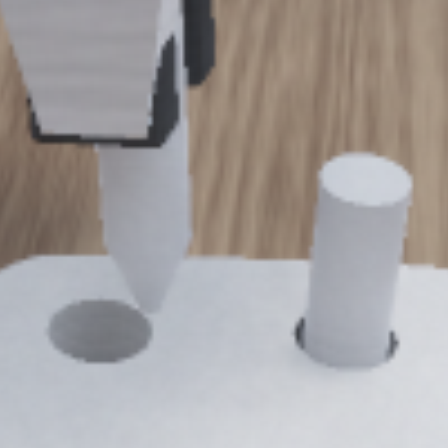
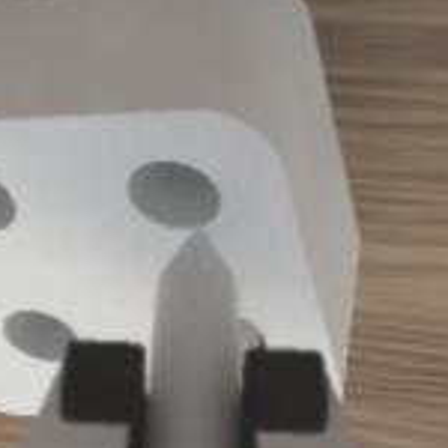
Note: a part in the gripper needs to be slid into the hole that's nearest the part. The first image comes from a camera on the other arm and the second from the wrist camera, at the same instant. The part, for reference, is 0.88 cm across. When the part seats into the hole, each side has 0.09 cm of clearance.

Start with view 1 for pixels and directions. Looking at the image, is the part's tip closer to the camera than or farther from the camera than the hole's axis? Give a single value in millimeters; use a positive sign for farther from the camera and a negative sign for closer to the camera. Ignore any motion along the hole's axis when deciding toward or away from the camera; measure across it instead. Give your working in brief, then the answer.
View 1: tip at [150, 308], hole at [100, 330]
View 2: tip at [199, 237], hole at [173, 195]
Let g be the gap along the axis, d the offset away from view 1's camera, and s the offset to the right in view 1
s ≈ 5.1 mm
In view 1 it looks 2.5 mm out along the axis: 0.78 g + 0.62 d - 0.01 s = 2.5
In view 2 it looks 4.0 mm across the axis (right is positive): 0.91 d + 0.41 s = 4.0
Solving: g = 1.6 mm, d = 2.1 mm
Final answer: 2.1
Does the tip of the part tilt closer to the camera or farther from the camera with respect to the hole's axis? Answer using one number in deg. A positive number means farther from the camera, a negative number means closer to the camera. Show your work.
Tip at [150, 308]
10 mm back along its center line: [146, 219]
If it were straight, that would be at [154, 229]
The difference has a component of 11.1 px farther from the camera
At about 5.79 px/mm, that's 11.1 / 5.79 = 1.9 mm
Its tail end leans asin(1.9 / 10) = 11° that way, so its tip points closer to the camera
Final answer: -11
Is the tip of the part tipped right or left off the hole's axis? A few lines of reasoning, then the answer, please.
Tip at [150, 308]
10 mm back along its center line: [146, 219]
If it were straight, that would be at [154, 229]
The difference has a component of 8.2 px left
At about 10.15 px/mm, that's 8.2 / 10.15 = 0.8 mm
Its tail end leans asin(0.8 / 10) = 5° that way, so its tip points right
Final answer: right
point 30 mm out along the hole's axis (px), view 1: [106, 81]
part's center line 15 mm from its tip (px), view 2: [195, 338]
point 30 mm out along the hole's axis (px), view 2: [103, 433]
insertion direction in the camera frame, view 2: [0.22, -0.62, 0.75]
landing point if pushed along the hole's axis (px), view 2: [201, 227]
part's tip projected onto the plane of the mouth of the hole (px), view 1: [150, 319]
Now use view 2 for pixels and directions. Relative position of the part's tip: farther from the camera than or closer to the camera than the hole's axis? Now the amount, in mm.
3.8 mm farther
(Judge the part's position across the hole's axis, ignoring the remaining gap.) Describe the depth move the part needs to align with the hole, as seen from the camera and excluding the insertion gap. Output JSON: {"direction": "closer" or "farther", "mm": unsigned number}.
{"direction": "closer", "mm": 3.8}
